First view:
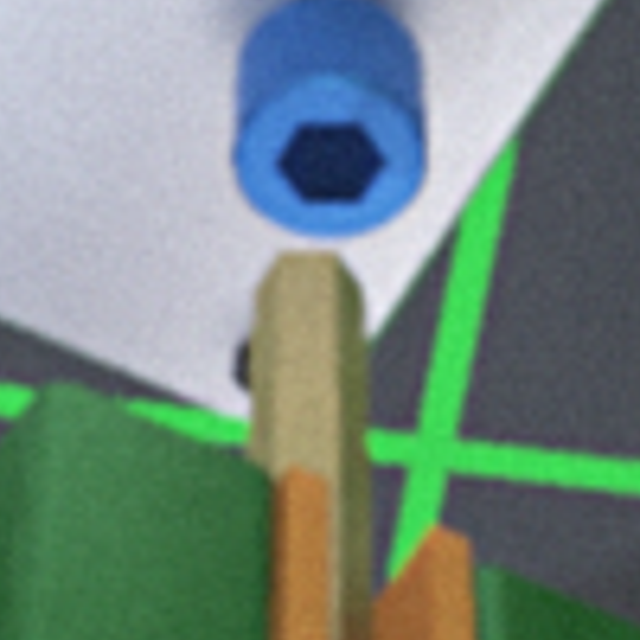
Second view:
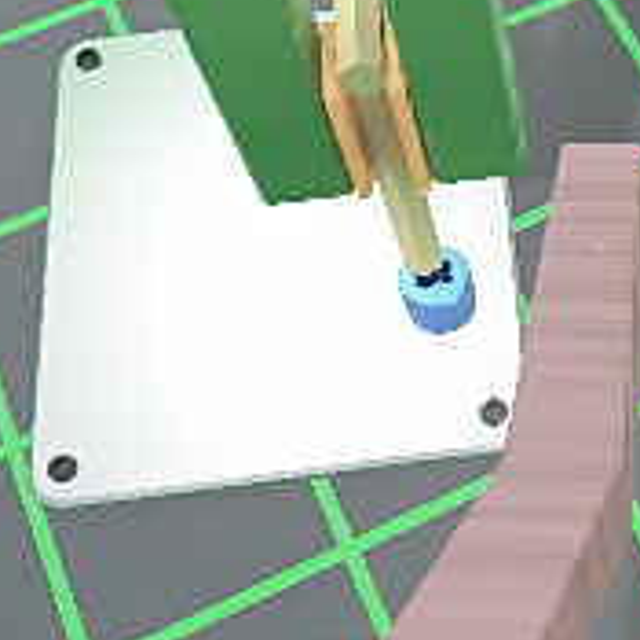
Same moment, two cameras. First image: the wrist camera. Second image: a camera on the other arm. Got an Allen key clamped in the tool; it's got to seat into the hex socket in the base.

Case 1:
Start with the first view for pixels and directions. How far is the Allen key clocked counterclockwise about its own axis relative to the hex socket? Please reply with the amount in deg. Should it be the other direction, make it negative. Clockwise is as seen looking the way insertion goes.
0

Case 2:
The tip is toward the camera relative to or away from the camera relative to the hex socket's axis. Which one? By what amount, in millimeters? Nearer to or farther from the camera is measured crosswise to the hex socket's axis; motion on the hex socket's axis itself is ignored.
away, 2.0 mm

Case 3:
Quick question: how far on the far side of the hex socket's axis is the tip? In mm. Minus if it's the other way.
2.0

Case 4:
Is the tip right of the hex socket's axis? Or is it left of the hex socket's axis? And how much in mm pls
left, 1.2 mm

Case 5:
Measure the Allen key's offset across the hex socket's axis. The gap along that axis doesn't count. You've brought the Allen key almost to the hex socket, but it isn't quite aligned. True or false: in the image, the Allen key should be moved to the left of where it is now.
False
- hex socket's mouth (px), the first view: [330, 163]
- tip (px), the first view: [309, 285]
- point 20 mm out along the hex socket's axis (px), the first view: [331, 413]
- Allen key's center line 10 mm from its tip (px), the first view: [308, 415]
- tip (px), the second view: [424, 259]
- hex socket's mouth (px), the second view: [433, 274]
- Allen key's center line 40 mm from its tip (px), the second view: [366, 77]
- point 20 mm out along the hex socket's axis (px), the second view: [408, 196]
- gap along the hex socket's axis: 7.8 mm
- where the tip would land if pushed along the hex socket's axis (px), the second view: [433, 288]
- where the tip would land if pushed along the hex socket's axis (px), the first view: [309, 193]

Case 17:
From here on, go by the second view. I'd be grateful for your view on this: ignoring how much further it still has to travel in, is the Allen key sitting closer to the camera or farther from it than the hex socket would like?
closer
